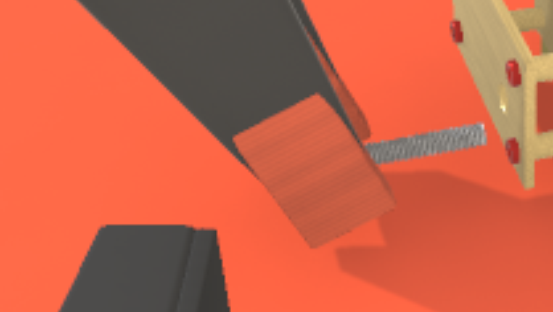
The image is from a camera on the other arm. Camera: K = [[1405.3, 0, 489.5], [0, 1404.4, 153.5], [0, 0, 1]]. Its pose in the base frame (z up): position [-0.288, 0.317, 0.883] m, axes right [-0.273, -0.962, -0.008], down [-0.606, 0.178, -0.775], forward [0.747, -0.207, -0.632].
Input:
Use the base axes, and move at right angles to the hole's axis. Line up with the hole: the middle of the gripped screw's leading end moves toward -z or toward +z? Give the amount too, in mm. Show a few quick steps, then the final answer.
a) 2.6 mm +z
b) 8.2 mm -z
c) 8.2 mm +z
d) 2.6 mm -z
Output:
Move toward the bottom of the picture ≈ -6.2 mm, along [-0.63, 0.00, -0.78]
Move further from the camera ≈ -5.3 mm, along [0.78, 0.00, -0.63]
z: -6.2 × -0.78 + -5.3 × -0.63 = 8.2 mm
=> c

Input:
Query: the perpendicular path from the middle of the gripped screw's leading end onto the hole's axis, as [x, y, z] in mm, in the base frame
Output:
[-0.3, 0.0, 8.1]

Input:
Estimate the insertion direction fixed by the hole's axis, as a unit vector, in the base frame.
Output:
[0.00, -1.00, 0.00]

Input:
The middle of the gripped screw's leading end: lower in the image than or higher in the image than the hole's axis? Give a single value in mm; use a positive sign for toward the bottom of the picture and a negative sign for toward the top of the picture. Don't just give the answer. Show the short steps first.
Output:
Tip at (483, 133), hole at (503, 98)
Gap along the axis ≈ 4.2 mm
Pushed straight in, it lands at (503, 130)
Its miss has a component of 30.8 px toward the bottom of the picture
Scale that way ≈ 5.01 px/mm
Offset = 30.8 / 5.01 = 6.1 mm
=> 6.1

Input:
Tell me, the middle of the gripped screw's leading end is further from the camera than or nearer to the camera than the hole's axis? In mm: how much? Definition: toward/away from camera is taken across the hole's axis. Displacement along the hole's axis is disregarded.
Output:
Unclear from this view: somewhere between 3.0 mm nearer and 7.0 mm further. I'd look again from closer, or from another side.

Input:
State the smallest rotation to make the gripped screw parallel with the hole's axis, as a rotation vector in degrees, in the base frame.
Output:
[0, 0, 0]

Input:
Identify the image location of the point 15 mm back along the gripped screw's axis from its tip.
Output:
(410, 147)

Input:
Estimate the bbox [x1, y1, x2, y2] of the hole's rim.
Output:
[499, 84, 507, 113]
